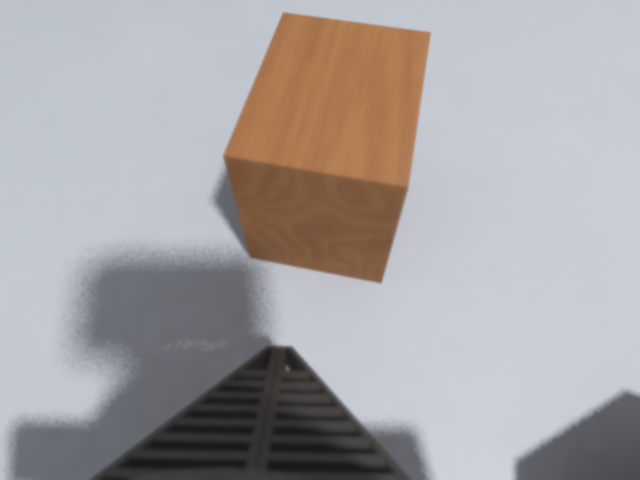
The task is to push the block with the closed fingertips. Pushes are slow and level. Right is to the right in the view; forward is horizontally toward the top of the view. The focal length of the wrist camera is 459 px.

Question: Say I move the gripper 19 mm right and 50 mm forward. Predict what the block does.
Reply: It slides, and turns counterclockwise by about 10° (seen from above).

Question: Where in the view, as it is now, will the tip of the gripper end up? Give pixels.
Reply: [348, 190]
